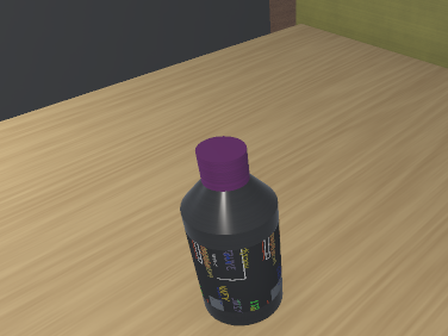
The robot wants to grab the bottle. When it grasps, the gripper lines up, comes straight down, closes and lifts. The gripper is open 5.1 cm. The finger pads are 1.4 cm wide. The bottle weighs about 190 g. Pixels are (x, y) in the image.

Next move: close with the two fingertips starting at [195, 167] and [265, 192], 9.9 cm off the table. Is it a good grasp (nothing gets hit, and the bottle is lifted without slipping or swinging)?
Yes
